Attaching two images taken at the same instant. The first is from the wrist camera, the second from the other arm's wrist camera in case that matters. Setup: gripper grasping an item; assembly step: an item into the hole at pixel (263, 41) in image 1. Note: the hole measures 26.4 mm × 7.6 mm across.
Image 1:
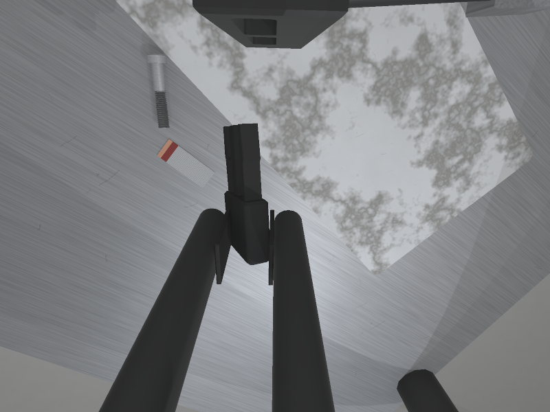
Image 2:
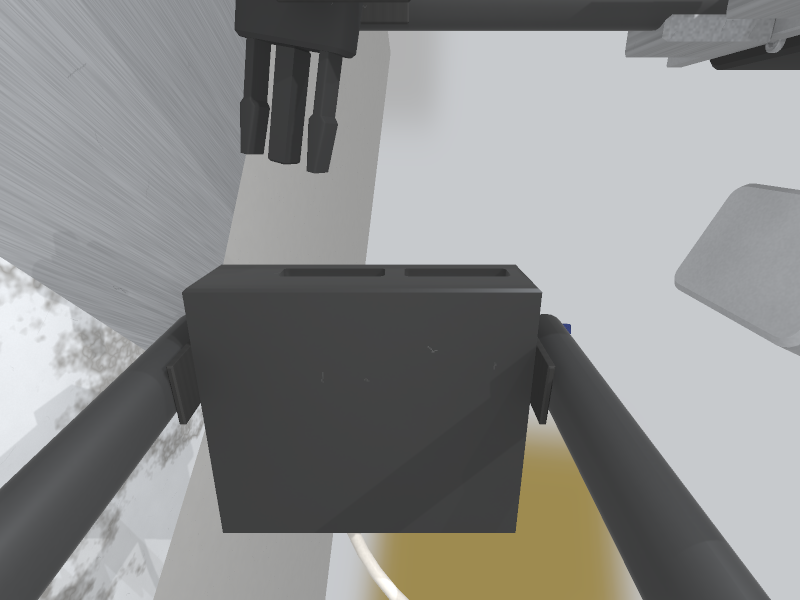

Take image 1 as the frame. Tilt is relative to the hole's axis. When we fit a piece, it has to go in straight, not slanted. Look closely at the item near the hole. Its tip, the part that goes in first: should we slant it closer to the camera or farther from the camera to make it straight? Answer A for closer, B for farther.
A

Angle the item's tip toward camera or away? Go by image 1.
toward

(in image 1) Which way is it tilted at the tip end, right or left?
left

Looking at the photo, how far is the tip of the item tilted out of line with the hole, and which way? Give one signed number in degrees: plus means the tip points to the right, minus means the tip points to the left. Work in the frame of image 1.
-3°

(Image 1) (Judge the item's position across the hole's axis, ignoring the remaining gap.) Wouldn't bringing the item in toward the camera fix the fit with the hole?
Yes

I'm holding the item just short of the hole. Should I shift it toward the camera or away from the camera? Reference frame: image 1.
I should shift it toward the camera.

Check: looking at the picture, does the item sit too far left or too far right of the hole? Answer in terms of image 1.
Too far left

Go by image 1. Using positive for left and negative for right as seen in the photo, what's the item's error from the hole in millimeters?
+8.0 mm

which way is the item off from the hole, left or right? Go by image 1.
left
